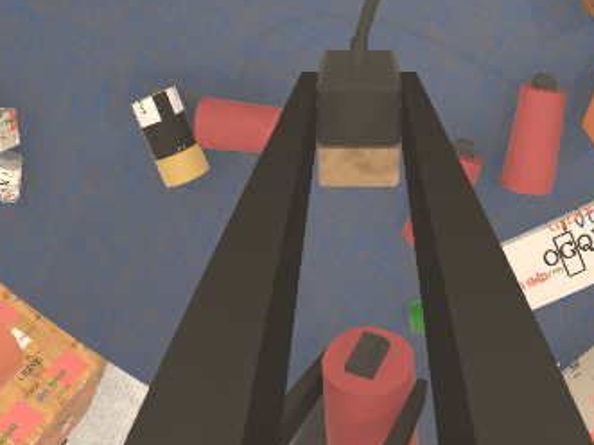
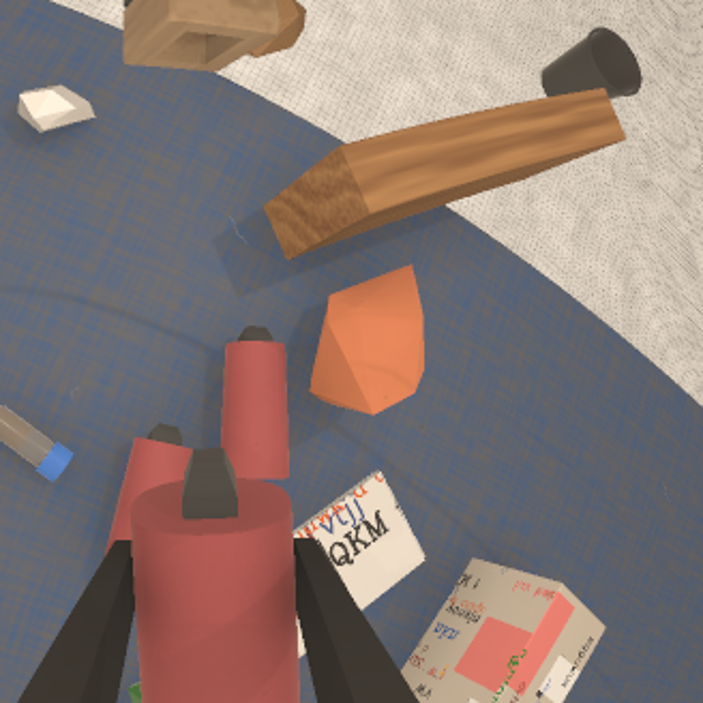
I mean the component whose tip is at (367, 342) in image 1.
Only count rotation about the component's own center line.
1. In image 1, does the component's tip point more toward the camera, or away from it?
Toward

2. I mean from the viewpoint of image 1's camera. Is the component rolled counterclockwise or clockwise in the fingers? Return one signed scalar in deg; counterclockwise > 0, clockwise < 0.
0

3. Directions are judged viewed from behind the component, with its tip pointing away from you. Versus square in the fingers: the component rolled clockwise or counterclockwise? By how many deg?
0°

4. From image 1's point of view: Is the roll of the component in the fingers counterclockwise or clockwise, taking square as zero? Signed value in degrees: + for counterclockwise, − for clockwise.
0
